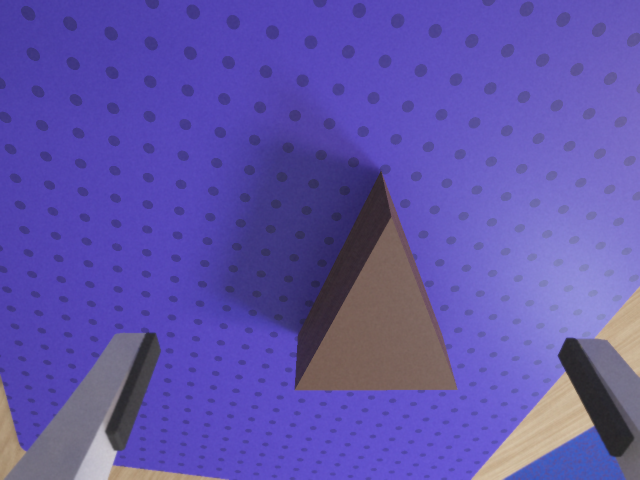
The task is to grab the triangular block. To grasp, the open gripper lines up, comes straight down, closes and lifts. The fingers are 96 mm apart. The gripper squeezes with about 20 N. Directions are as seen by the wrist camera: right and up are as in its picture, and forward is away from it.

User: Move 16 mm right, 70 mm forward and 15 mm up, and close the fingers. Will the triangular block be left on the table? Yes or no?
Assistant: No

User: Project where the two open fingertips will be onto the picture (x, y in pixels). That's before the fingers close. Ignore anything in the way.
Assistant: (262, 263) and (505, 266)

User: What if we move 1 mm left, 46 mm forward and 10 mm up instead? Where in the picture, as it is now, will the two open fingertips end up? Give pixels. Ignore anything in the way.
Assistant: (203, 281) and (484, 285)

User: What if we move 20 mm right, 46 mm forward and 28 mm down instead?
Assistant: (264, 393) and (545, 396)

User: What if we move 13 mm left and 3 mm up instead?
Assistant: (103, 326) and (504, 331)

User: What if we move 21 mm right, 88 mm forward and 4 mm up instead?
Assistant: (280, 286) and (501, 289)

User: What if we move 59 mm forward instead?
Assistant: (215, 305) and (476, 308)

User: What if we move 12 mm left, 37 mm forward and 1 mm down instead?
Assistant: (160, 320) and (461, 323)

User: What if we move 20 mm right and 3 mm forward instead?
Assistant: (246, 337) and (635, 342)
